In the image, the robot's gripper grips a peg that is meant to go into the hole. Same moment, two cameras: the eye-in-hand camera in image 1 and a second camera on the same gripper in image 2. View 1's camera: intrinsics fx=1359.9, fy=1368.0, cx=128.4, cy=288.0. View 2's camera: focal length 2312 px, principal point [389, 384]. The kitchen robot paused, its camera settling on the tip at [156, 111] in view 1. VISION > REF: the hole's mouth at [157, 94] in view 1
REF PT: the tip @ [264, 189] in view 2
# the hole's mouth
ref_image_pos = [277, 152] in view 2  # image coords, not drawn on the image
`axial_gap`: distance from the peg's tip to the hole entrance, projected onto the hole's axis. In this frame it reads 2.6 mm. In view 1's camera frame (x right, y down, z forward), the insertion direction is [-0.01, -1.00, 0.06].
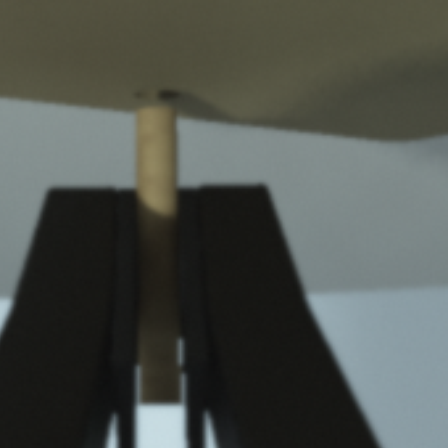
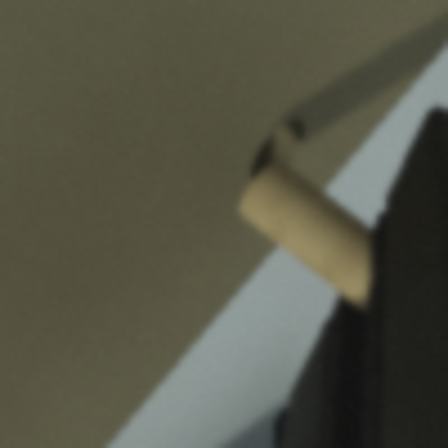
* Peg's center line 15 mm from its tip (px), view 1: [158, 258]
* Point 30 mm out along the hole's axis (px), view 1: [161, 381]
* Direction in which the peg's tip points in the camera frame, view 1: [-0.01, -1.00, 0.06]
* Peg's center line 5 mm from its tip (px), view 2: [323, 235]
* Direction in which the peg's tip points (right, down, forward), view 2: [-0.74, -0.59, 0.33]
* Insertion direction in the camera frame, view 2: [-0.74, -0.59, 0.33]
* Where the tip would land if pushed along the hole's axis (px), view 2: [233, 165]
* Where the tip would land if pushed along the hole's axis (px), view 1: [155, 85]
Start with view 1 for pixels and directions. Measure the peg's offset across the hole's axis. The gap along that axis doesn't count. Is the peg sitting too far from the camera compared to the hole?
No
